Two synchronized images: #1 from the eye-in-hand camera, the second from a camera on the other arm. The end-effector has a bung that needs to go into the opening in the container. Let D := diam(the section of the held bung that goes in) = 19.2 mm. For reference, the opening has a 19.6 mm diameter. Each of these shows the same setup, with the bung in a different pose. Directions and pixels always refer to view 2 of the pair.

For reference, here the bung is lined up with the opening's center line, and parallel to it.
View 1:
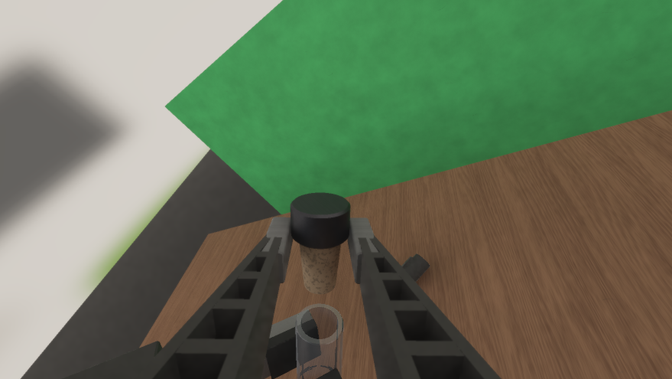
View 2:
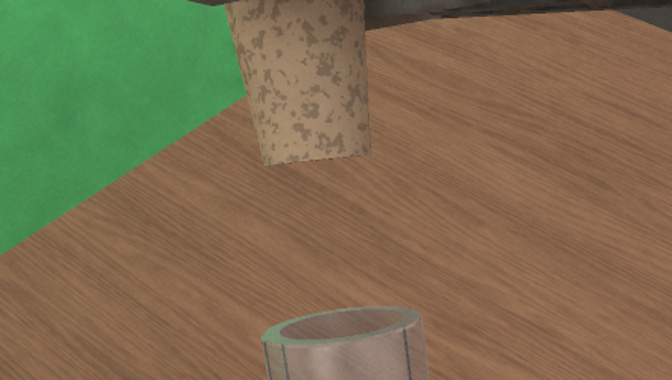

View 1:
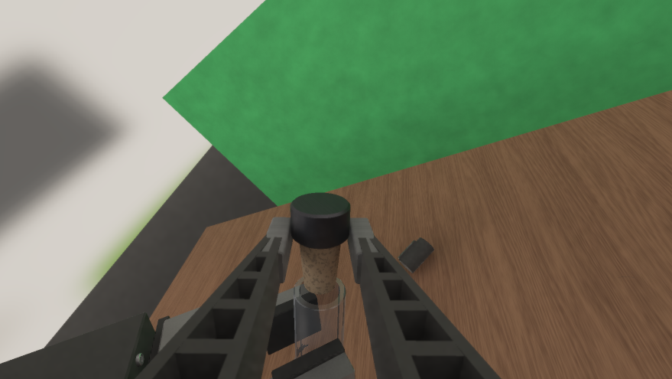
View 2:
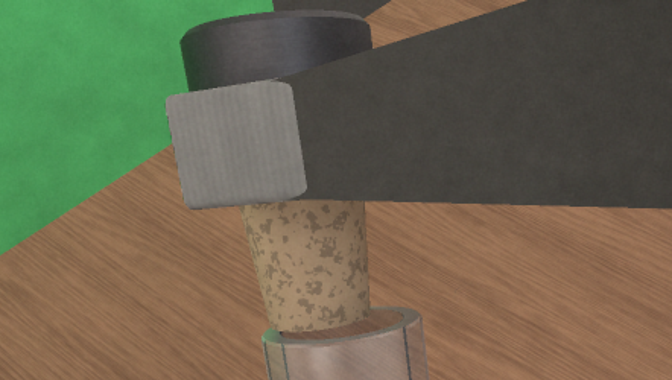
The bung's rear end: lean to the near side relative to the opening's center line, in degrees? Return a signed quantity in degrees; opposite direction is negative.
0
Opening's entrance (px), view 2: (342, 323)

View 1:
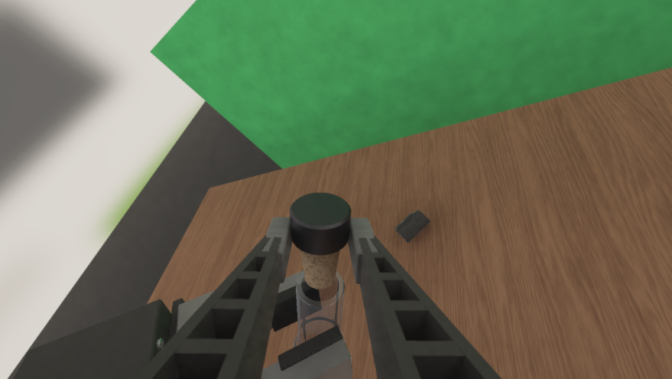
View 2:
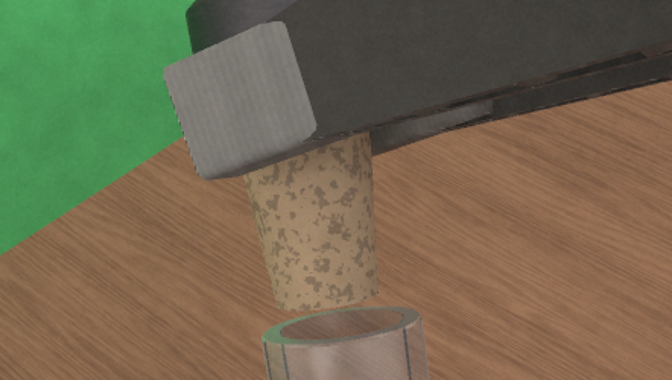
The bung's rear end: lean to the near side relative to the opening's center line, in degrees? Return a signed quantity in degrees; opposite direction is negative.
0
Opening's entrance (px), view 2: (342, 323)

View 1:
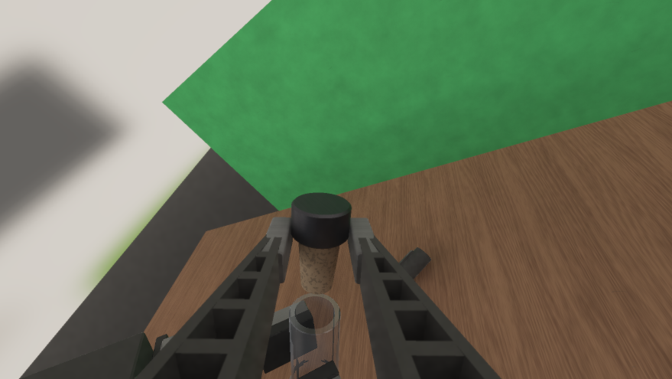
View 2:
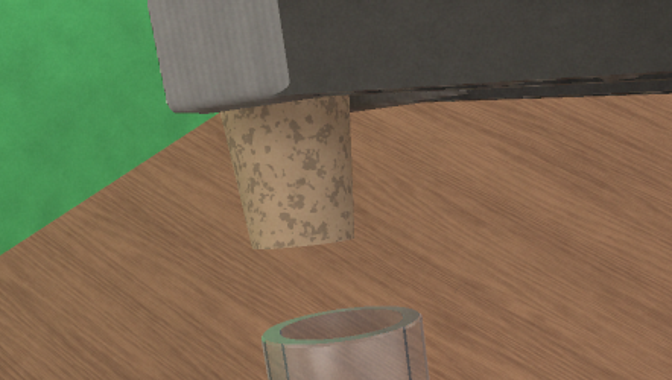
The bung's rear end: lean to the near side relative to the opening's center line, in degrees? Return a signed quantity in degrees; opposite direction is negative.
-3
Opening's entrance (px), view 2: (342, 323)

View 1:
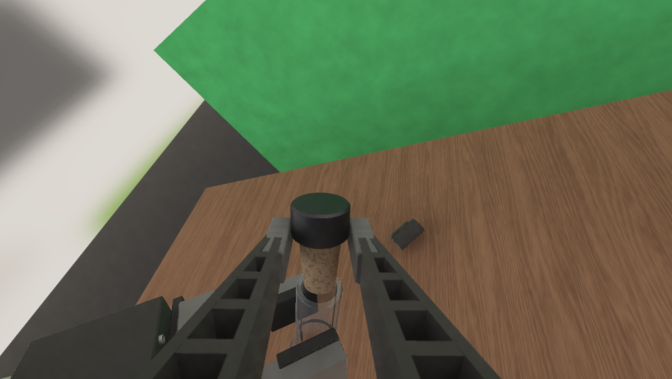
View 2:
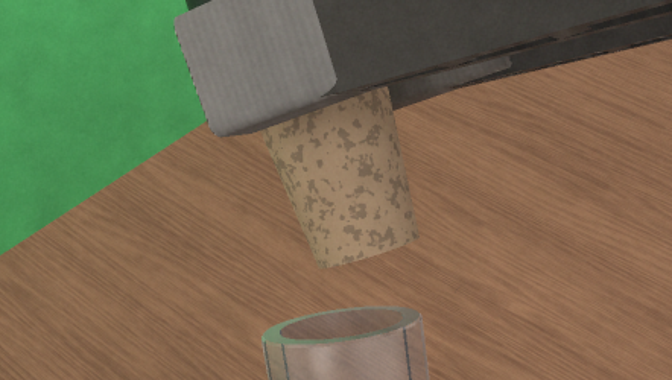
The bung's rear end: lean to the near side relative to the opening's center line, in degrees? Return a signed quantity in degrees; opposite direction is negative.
-2
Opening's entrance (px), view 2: (342, 323)
